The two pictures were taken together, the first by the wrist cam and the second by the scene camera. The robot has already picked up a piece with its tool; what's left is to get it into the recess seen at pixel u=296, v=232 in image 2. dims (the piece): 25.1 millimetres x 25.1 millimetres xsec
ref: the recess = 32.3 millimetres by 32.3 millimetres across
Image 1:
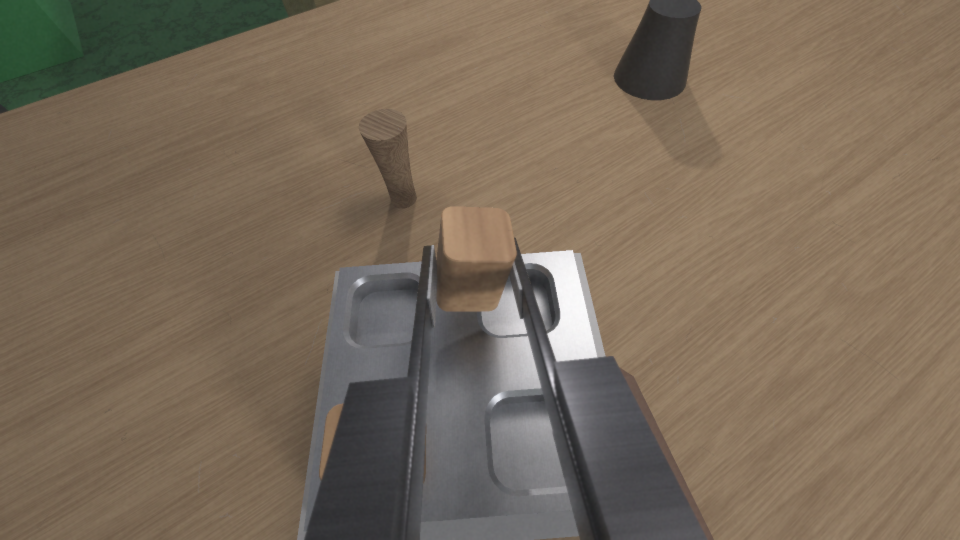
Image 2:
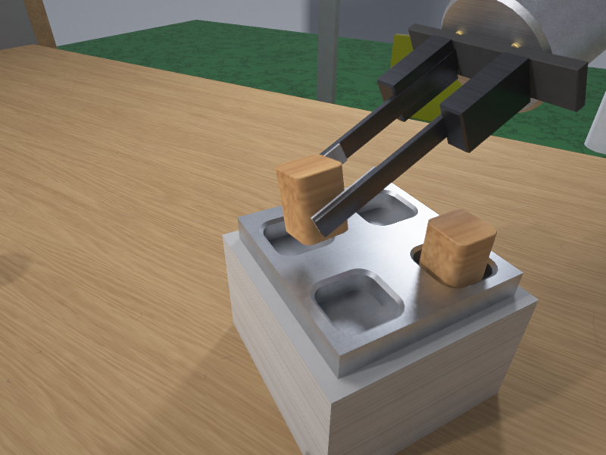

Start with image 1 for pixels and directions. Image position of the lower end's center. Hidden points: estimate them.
[466, 285]
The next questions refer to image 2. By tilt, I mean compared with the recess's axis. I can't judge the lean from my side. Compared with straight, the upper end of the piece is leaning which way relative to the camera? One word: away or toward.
away
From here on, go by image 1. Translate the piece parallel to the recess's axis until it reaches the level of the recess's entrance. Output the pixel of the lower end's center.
[468, 302]
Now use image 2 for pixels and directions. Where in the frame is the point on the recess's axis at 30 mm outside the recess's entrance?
[296, 184]
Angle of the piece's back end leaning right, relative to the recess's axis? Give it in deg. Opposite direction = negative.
-8
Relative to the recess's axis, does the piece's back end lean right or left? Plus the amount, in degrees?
Left, 8°
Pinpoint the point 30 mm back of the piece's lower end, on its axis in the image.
[308, 172]
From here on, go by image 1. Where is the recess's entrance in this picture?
[516, 298]
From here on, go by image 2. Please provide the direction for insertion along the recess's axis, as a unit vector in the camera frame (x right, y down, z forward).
[0.00, 0.82, 0.57]
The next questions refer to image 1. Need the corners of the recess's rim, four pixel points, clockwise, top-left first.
[478, 270], [547, 265], [559, 329], [483, 335]
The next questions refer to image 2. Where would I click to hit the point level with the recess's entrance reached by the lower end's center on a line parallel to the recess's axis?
[316, 253]
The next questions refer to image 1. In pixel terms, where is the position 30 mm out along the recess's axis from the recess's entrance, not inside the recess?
[520, 261]
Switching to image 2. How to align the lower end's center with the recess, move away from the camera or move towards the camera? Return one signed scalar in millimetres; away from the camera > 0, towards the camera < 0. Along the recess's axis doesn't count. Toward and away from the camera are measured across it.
18.9
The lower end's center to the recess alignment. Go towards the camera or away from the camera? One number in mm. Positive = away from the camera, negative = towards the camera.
18.9
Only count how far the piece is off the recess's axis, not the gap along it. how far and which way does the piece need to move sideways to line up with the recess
10.3 mm left
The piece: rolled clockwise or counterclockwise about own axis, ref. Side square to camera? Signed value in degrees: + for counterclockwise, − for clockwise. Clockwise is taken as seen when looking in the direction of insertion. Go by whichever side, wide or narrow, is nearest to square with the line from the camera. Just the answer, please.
27
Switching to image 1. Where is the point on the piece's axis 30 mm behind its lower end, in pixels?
[476, 239]
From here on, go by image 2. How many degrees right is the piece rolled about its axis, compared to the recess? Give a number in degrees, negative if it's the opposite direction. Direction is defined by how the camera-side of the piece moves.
1
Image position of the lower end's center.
[316, 229]
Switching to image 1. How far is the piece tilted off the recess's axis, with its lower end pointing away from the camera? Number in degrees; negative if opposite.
-4
